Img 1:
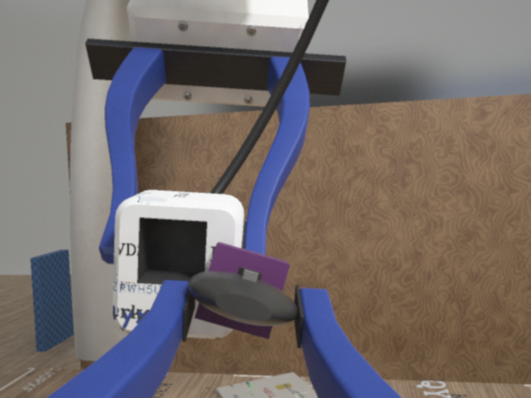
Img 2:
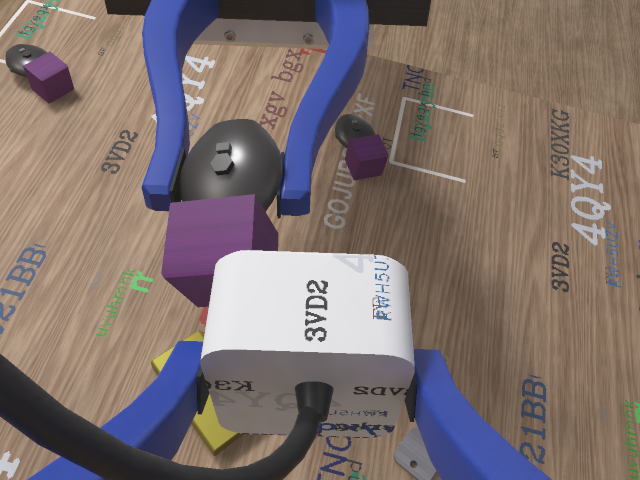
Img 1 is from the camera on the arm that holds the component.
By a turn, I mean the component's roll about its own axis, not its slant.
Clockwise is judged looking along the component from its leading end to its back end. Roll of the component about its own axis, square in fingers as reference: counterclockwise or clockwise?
counterclockwise
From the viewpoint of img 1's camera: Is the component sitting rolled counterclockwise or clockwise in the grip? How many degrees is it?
13° clockwise
